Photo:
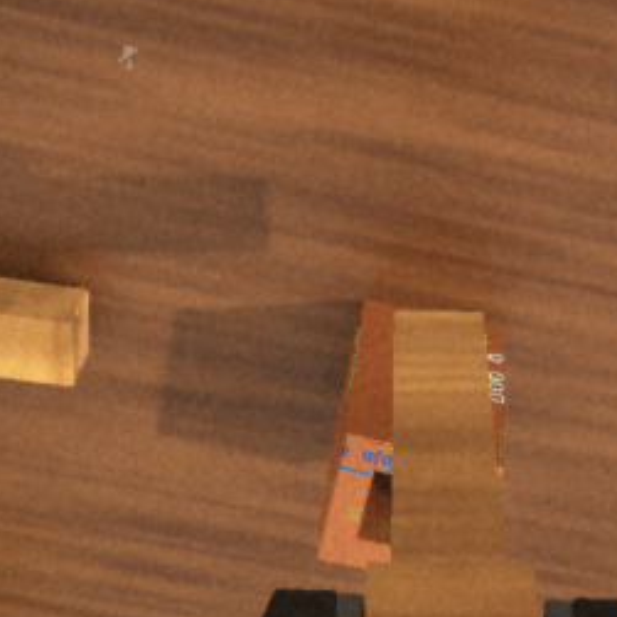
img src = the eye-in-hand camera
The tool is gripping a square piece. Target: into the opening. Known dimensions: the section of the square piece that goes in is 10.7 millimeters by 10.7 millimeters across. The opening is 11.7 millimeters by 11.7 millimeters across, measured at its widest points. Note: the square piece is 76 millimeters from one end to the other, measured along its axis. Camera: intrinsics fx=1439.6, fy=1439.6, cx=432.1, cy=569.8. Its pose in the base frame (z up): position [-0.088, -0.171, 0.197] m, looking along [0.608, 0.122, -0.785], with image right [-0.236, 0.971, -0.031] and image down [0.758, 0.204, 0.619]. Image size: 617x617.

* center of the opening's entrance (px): [406, 516]
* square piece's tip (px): [437, 349]
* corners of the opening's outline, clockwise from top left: [374, 472], [459, 491], [438, 557], [356, 540]
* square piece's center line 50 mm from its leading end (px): [447, 602]
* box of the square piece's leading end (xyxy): [394, 309, 482, 387]
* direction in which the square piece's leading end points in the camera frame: [-0.02, -0.60, 0.80]
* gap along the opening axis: 3.6 mm
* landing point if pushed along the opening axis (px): [438, 335]
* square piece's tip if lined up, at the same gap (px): [405, 531]
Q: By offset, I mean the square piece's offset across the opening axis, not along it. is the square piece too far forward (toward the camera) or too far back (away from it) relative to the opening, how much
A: too far forward, 28.2 mm
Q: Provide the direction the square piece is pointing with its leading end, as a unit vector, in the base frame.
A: [0.03, -0.04, -1.00]
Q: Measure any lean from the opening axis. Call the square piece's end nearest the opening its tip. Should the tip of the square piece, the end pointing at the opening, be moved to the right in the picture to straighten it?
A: Yes
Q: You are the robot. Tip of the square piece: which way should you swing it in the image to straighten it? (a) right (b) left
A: a
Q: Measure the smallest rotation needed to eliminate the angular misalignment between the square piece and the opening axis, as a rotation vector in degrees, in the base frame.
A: [2, 2, 0]
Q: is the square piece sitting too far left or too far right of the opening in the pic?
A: too far right
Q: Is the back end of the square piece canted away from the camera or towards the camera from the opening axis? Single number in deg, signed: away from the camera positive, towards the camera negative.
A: -1.3
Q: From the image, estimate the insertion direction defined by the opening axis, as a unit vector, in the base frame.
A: [0.00, 0.00, -1.00]
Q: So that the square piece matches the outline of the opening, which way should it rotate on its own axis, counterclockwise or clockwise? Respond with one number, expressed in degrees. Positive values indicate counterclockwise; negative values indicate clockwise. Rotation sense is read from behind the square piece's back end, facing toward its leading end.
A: -12.9
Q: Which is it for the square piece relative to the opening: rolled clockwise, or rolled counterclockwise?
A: counterclockwise
